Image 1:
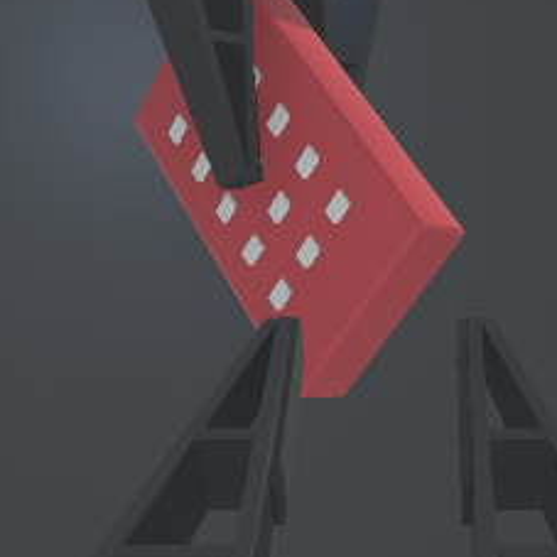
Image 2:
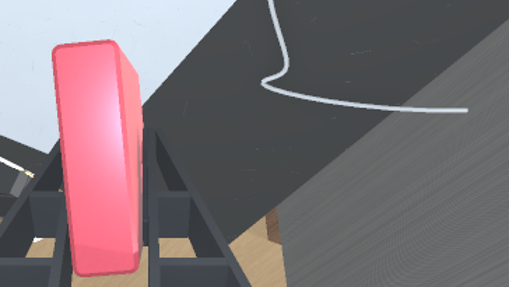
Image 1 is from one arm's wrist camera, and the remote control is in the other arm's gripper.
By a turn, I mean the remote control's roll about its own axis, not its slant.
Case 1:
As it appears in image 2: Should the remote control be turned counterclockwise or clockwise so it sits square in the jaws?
clockwise
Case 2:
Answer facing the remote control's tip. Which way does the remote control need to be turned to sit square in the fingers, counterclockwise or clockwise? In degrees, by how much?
5.3° counterclockwise
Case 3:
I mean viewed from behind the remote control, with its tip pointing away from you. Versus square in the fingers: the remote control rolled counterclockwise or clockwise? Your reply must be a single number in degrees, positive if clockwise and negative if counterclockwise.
-5.3
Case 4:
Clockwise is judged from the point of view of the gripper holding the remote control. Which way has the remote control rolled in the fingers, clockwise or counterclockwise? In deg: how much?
5.3° counterclockwise
